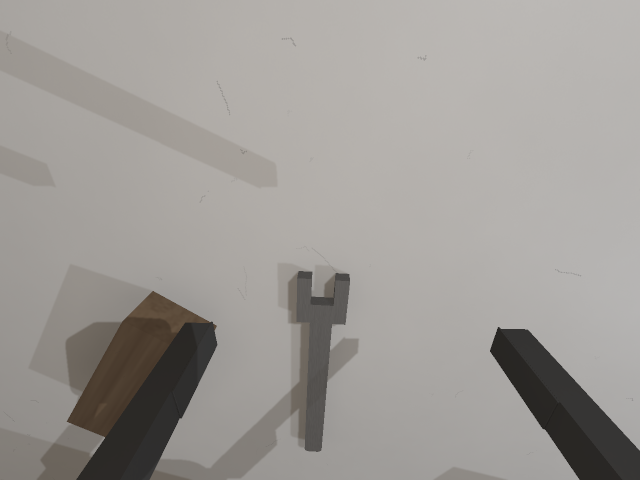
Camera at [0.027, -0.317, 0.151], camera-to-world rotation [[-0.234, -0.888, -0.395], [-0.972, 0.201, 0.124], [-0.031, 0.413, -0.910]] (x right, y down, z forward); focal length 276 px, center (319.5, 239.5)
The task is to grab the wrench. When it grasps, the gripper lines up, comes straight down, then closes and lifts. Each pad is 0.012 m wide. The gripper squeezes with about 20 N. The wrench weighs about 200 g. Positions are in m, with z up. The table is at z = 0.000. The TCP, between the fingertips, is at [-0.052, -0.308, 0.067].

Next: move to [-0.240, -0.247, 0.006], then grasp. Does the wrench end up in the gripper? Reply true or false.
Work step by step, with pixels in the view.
Open fingertips: [258, 453] and [380, 457]
Their height above the table: 0.006 m
Way in: clear.
Between the pads: nothing. They close 0.004 m to the side of it.
Answer: false
